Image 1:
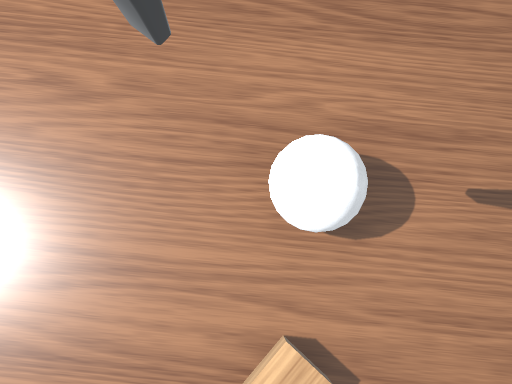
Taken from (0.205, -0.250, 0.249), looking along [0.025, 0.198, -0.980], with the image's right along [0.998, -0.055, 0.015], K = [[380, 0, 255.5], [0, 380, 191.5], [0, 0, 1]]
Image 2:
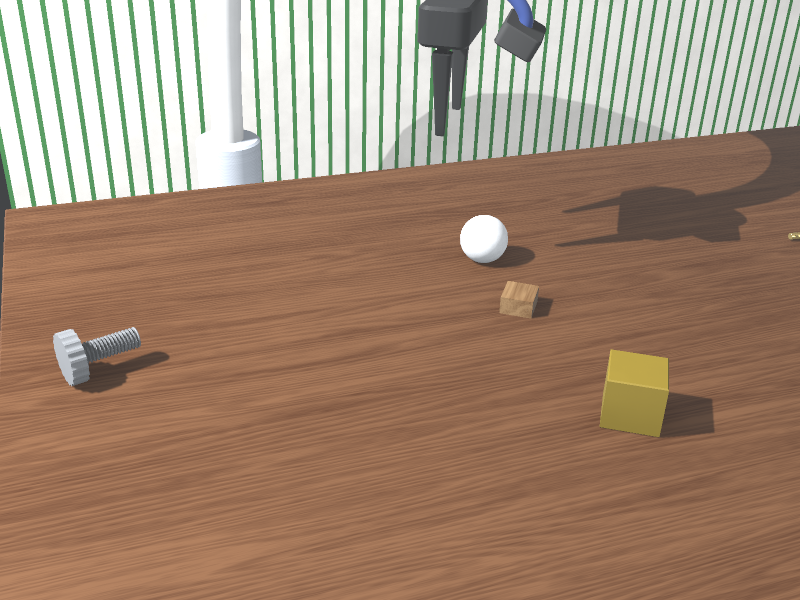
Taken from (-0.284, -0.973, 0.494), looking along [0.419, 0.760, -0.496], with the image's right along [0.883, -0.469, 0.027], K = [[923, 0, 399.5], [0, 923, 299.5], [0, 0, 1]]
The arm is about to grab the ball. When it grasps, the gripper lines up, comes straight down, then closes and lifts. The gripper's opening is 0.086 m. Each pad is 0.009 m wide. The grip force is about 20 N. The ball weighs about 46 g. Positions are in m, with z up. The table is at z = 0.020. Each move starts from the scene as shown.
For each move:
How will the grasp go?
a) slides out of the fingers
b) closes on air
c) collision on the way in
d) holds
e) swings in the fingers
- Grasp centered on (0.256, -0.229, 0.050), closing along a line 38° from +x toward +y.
a
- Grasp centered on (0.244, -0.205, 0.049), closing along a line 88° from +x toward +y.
d
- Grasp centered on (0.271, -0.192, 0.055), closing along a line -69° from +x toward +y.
b
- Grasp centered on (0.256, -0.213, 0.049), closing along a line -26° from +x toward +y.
d
